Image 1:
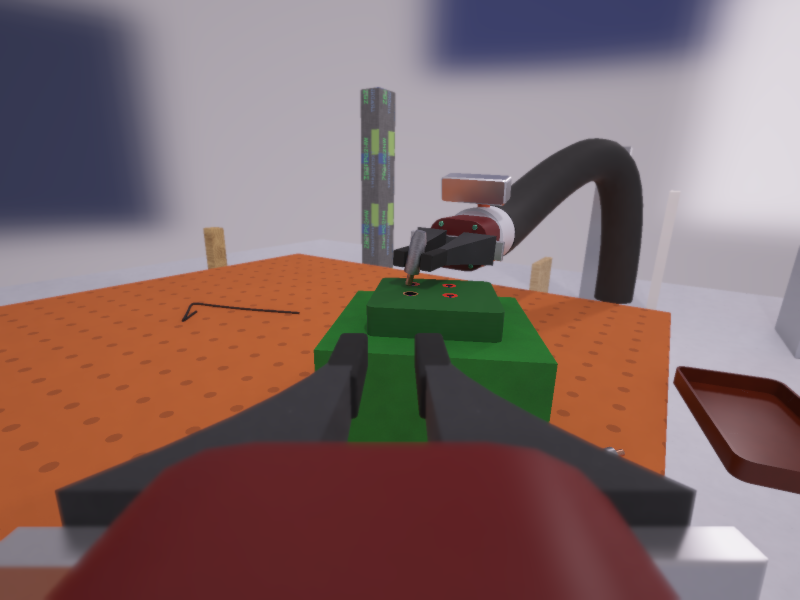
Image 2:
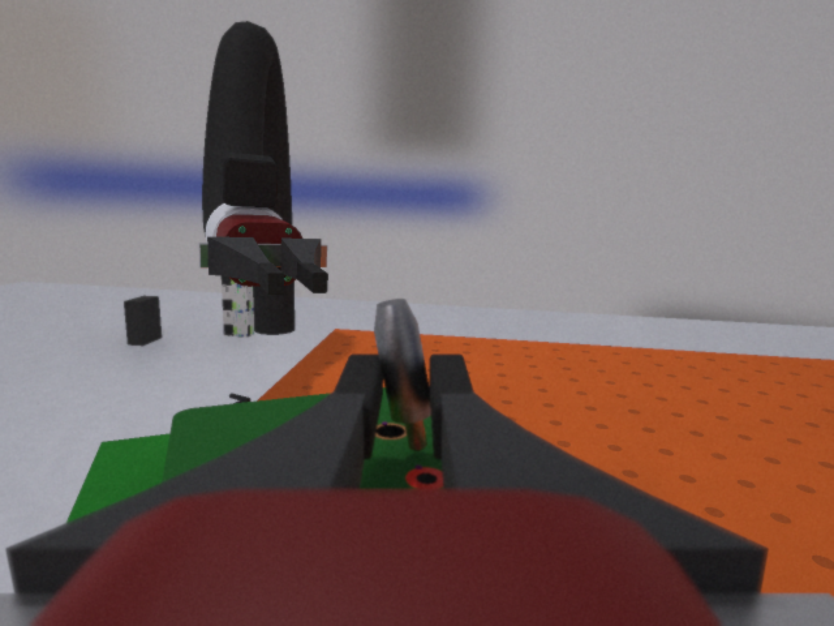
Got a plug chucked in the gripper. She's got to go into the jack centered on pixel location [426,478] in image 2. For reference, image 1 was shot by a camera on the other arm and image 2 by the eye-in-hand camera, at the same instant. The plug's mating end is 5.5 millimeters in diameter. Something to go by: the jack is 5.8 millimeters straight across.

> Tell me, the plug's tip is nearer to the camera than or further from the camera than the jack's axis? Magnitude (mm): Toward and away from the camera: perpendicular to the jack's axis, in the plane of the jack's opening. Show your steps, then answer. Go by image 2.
Image 2: tip at [418, 447], jack at [426, 478]
Image 1: tip at [408, 285], jack at [413, 284]
Let g be the gap along the axis, d the offset away from image 2's camera, and s the offset to the right in image 2
s ≈ -2.6 mm
In image 2 it looks 8.4 mm out along the axis: 0.86 g + 0.51 d + 0.01 s = 8.4
In image 1 it looks -1.1 mm out along the axis: 0.97 g - 0.22 d + 0.11 s = -1.1
Solving: g = 2.1 mm, d = 13.0 mm
Final answer: 13.0 mm further
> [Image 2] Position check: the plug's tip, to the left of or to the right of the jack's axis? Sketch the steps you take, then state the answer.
Tip at [418, 447], jack at [426, 478]
Gap along the axis ≈ 2.1 mm
Pushed straight in, it lands at [418, 454]
Its miss has a component of 9.4 px to the left
Scale that way ≈ 3.56 px/mm
Offset = 9.4 / 3.56 = 2.6 mm
Final answer: Left
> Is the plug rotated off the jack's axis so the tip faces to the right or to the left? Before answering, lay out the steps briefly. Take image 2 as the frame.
Tip at [418, 447]
30 mm back along its center line: [400, 351]
If it were straight, that would be at [422, 349]
The difference has a component of 22.1 px to the left
At about 3.58 px/mm, that's 22.1 / 3.58 = 6.2 mm
Its rear end leans asin(6.2 / 30) = 12° that way, so its tip points to the right
Final answer: Right
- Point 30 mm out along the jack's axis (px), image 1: [414, 247]
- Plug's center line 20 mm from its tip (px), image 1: [414, 261]
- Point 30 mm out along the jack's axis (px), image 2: [431, 372]
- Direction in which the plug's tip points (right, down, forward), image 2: [0.17, 0.96, 0.22]
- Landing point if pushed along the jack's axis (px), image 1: [408, 287]
